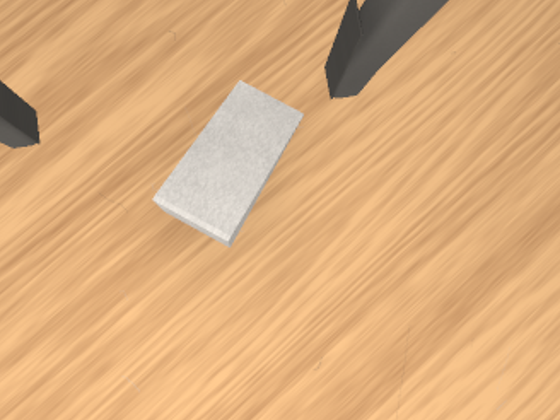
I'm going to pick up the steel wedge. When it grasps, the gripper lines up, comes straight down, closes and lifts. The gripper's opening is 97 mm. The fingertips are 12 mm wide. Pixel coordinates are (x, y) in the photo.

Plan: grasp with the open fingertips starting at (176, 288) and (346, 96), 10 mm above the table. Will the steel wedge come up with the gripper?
No
